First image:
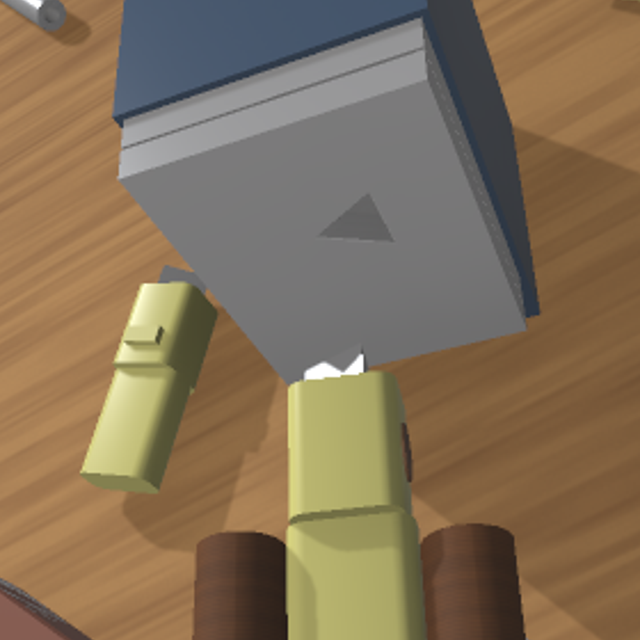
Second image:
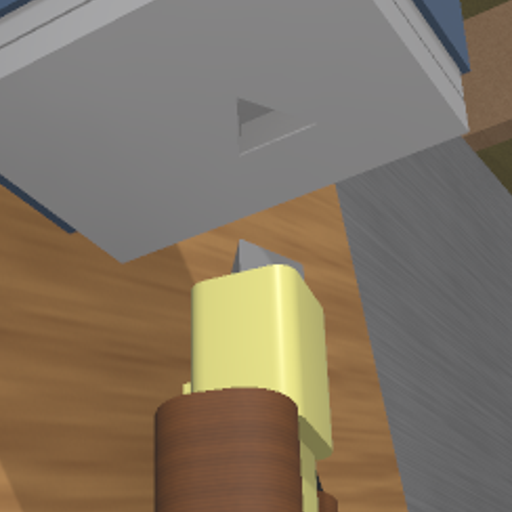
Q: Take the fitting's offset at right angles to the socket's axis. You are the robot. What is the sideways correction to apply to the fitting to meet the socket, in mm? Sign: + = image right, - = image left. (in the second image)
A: +2 mm
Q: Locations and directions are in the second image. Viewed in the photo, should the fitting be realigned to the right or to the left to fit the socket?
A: Right
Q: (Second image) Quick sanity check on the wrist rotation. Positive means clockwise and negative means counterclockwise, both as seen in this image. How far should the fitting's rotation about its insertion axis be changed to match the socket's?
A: -10°
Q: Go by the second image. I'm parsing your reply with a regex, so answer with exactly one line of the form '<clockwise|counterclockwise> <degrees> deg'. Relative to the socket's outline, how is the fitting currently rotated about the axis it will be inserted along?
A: clockwise 10 deg
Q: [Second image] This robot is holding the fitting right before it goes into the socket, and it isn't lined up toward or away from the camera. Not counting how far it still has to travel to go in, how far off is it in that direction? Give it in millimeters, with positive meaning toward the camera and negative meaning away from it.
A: +3 mm
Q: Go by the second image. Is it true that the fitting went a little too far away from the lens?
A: No
